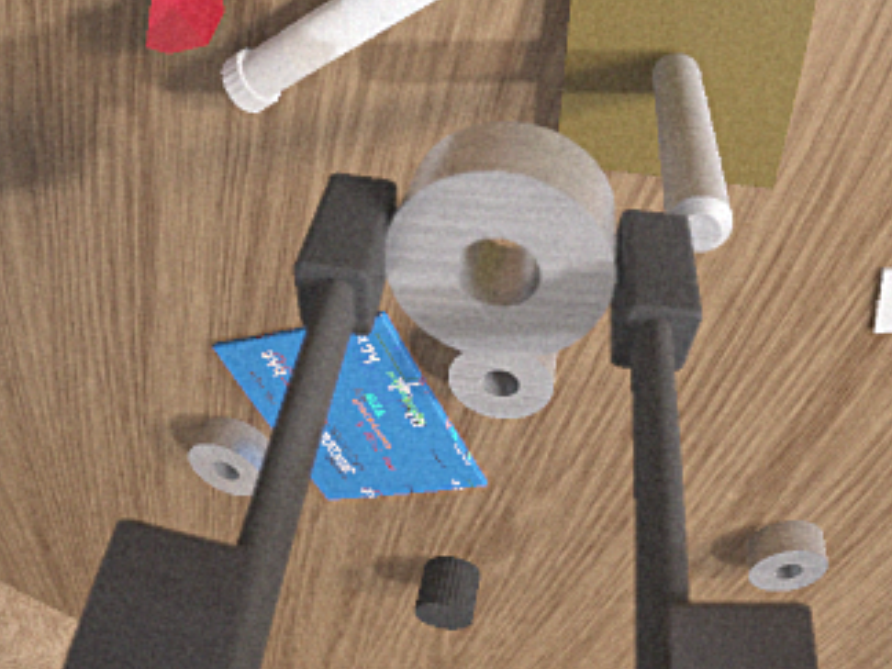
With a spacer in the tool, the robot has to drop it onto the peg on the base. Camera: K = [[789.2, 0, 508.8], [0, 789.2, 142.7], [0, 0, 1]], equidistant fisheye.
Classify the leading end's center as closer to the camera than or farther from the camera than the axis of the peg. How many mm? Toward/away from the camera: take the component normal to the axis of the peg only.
closer, 7.8 mm
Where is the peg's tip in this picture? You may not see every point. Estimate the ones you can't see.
(700, 231)
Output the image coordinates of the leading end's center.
(511, 214)
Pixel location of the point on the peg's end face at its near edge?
(701, 213)
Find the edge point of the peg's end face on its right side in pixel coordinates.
(721, 232)
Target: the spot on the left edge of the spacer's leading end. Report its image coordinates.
(409, 211)
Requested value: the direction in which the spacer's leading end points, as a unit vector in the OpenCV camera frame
[0.12, -0.45, 0.88]
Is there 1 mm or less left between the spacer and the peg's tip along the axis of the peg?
no
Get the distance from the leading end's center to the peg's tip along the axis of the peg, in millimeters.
8.2 mm
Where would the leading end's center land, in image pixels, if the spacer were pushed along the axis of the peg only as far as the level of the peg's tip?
(517, 186)
